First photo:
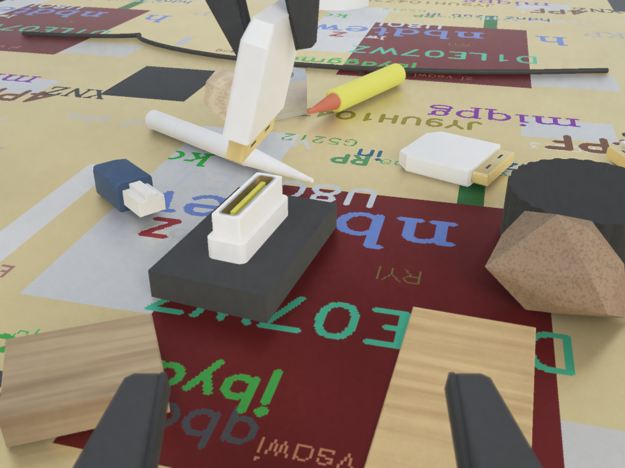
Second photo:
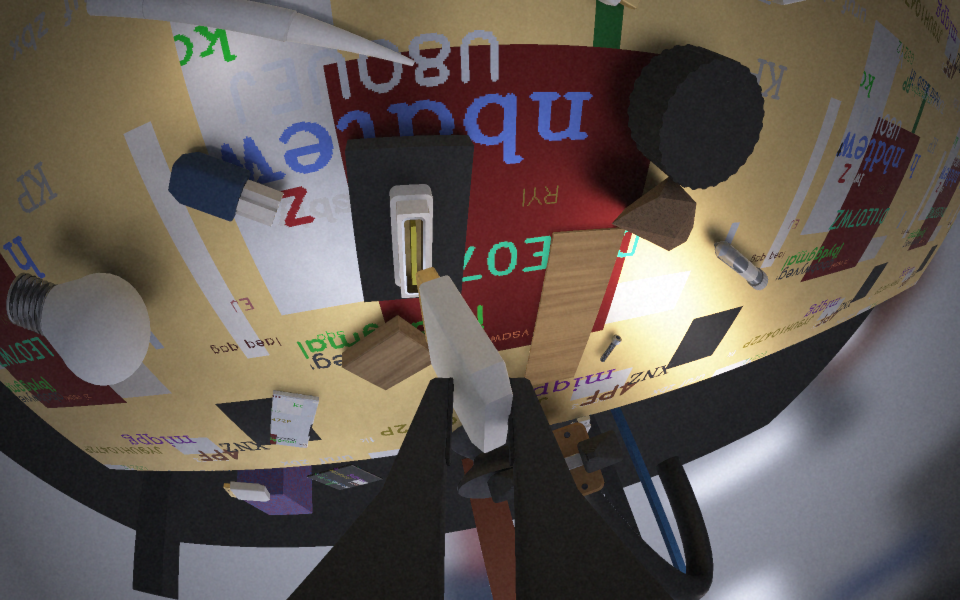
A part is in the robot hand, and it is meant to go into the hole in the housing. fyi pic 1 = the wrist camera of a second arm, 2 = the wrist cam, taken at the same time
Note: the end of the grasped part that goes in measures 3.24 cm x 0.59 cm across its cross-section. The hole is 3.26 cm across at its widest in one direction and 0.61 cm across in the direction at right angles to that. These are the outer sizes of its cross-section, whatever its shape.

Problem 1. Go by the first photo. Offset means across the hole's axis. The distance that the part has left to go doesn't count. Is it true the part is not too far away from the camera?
Yes
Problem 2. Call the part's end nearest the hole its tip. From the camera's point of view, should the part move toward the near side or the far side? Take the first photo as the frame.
Toward the far side.
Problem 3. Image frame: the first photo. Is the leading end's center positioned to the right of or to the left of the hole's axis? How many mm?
right, 1.4 mm
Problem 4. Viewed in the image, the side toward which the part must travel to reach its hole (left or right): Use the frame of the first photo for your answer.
Left
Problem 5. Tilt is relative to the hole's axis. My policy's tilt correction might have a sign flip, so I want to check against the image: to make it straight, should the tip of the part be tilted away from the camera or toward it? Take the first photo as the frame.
The tip should be tilted toward the camera.
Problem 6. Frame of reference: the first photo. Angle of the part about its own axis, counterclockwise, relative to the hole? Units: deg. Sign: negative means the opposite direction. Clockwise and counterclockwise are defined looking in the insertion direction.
+5.3
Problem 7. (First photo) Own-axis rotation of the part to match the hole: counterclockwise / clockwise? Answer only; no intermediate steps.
clockwise
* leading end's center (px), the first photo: [250, 142]
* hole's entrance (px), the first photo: [248, 194]
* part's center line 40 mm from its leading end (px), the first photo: [275, 26]
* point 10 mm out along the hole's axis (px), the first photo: [247, 168]
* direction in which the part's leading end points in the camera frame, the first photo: [-0.23, 0.81, 0.53]
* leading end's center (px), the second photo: [429, 307]
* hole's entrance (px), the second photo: [414, 259]
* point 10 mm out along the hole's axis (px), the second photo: [416, 278]
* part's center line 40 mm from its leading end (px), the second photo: [487, 411]
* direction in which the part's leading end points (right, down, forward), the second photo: [-0.44, -0.65, 0.62]
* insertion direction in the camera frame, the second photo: [-0.21, -0.70, 0.68]
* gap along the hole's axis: 21.1 mm
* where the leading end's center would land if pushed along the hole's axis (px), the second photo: [422, 264]
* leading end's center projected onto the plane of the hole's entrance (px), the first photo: [252, 198]
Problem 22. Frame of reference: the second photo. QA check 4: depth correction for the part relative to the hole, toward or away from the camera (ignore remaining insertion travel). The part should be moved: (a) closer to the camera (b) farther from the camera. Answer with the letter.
a
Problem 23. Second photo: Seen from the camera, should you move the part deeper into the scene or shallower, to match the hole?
Shallower
